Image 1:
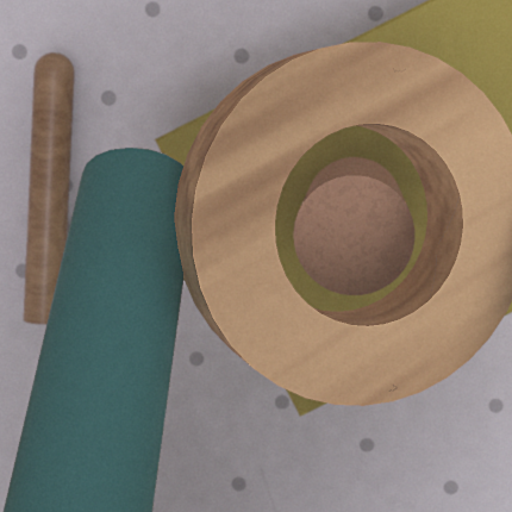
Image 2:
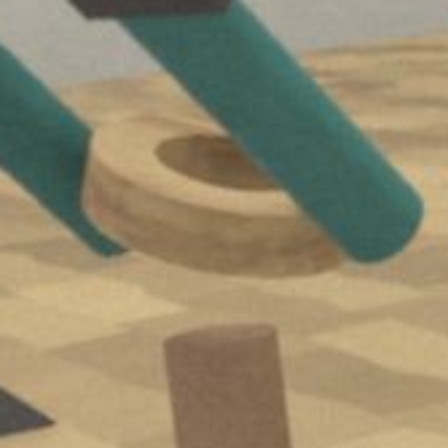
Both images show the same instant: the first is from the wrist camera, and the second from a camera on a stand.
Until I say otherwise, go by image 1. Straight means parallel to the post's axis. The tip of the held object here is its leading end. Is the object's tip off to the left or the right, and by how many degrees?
The left, 21°
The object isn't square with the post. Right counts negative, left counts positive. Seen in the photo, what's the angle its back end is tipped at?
-21°
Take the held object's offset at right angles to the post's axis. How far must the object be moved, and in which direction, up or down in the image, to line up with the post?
4.4 mm down
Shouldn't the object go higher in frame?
No
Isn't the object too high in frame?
Yes
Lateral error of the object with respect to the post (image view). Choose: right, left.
Left
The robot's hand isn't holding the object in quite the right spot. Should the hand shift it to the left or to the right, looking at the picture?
It should shift it to the right.
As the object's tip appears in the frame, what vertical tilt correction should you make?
Tip tilted up
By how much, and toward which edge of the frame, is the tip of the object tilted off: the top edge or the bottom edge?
2° toward the bottom edge
